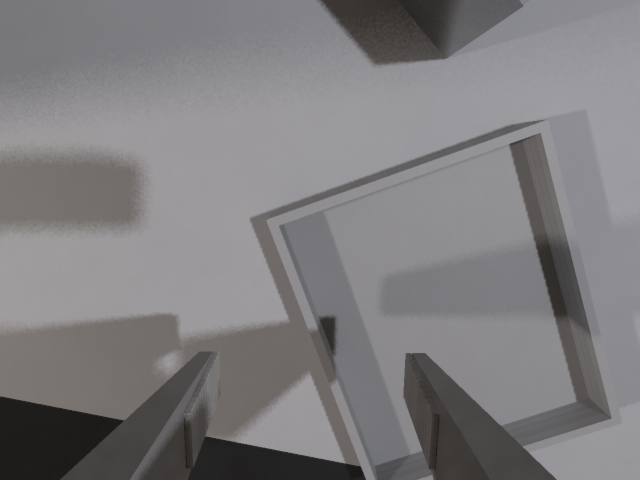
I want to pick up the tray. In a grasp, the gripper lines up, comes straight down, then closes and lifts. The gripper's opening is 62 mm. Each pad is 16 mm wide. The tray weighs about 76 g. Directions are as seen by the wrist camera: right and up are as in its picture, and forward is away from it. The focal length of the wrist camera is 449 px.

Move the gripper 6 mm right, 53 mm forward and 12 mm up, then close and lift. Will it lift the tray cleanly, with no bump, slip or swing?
Yes.

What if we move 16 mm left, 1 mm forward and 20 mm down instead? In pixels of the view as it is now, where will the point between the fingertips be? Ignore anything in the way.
(264, 433)
